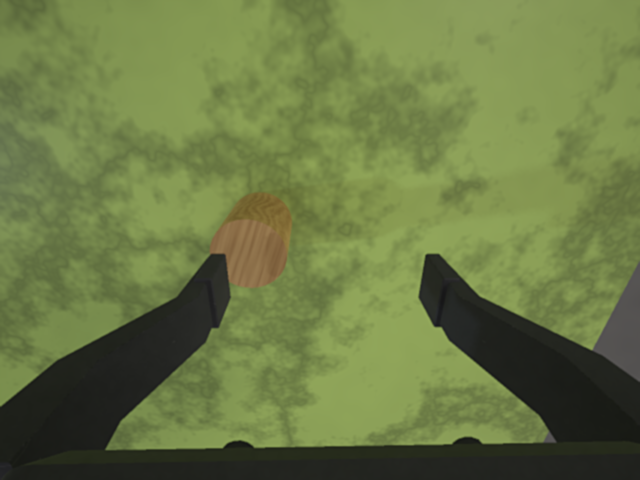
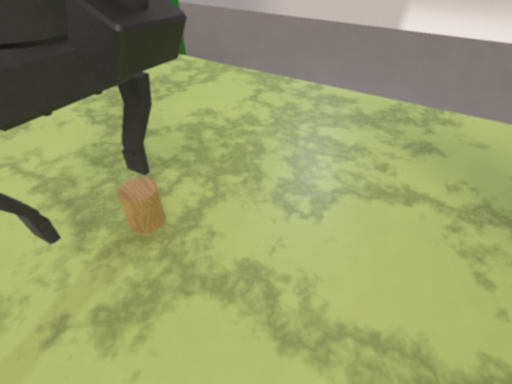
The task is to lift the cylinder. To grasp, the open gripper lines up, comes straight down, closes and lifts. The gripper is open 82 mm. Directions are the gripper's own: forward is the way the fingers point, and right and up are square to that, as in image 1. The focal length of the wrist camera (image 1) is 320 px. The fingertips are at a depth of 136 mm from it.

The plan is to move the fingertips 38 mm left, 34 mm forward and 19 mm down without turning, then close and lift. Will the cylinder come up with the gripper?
No

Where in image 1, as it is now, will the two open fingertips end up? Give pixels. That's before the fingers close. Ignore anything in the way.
(175, 275) and (327, 274)

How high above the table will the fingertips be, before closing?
23 mm

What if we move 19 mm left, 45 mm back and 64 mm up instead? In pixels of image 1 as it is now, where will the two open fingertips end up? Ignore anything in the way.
(53, 121) and (440, 125)

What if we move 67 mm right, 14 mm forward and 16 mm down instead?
(376, 290) and (541, 289)

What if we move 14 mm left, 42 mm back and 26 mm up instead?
(128, 271) and (430, 271)

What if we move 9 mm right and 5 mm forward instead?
(253, 271) and (439, 270)
